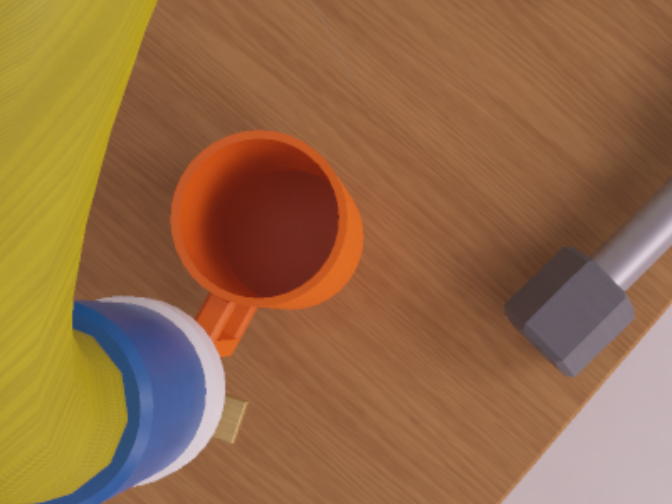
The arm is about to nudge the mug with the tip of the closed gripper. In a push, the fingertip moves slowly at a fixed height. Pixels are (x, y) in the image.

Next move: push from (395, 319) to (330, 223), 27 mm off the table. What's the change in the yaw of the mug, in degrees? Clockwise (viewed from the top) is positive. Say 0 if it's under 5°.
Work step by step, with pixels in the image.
In the image, it goes mostly up.
The center of mass is at (271, 241). Projected to the push's height, it's at (276, 243).
The push's line passes right of the center of mass.
Pushing up, right of the center of mass, turns it counterclockwise.
Answer: -41
